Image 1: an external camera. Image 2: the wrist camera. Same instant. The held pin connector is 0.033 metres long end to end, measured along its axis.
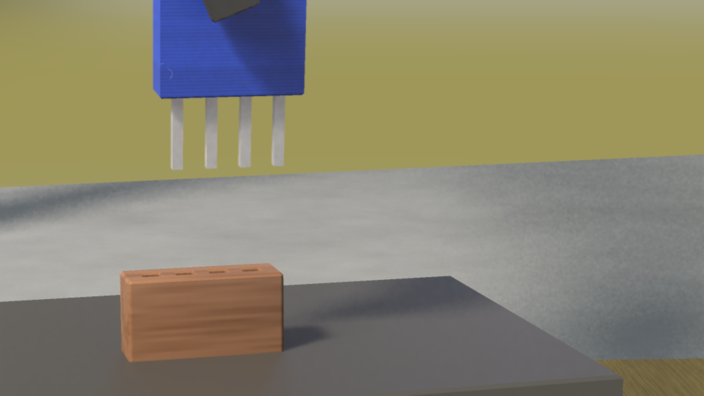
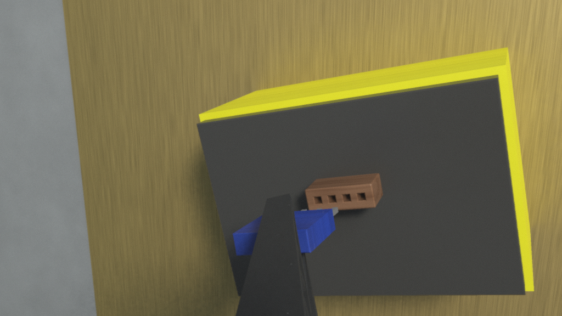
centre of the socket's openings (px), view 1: (201, 271)
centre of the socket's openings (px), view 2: (339, 198)
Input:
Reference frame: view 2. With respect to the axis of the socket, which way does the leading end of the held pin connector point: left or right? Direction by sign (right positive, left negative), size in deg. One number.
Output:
1
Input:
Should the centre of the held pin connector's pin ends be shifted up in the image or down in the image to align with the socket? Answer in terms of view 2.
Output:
down
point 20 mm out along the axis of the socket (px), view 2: (320, 221)
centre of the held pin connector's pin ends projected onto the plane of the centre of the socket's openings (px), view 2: (327, 194)
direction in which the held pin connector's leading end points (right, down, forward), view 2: [0.39, -0.17, 0.91]
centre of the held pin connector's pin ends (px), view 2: (312, 211)
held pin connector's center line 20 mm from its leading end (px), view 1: (229, 33)
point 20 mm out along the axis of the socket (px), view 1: (200, 139)
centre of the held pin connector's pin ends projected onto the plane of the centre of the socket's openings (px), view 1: (228, 273)
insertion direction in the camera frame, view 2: [0.37, -0.27, 0.89]
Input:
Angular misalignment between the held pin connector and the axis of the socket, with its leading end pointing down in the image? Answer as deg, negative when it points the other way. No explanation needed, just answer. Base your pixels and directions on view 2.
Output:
6
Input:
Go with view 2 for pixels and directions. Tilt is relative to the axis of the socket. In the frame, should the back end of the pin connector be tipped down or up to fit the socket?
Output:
down
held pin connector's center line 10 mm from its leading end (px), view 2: (301, 219)
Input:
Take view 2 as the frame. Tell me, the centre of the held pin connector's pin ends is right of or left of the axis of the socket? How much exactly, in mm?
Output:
left, 4 mm
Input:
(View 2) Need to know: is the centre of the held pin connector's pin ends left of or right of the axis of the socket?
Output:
left
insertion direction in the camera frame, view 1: [0.00, 0.99, 0.16]
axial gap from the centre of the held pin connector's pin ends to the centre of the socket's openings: 16 mm
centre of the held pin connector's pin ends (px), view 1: (227, 166)
